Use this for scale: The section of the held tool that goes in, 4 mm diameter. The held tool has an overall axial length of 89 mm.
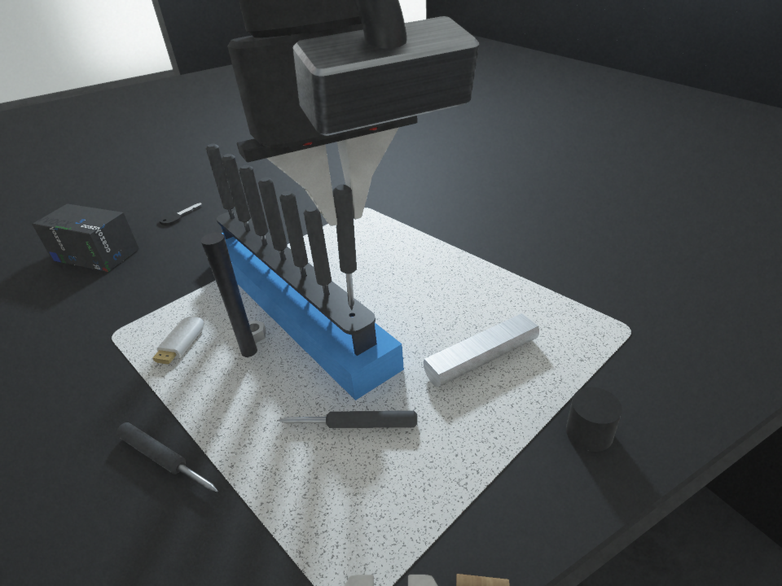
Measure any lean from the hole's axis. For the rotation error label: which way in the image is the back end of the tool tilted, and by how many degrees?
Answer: Right, 3°

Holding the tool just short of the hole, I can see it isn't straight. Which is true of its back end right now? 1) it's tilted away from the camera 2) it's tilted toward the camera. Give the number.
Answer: 2

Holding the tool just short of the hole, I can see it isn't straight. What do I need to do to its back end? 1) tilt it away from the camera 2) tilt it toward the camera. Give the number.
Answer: 1
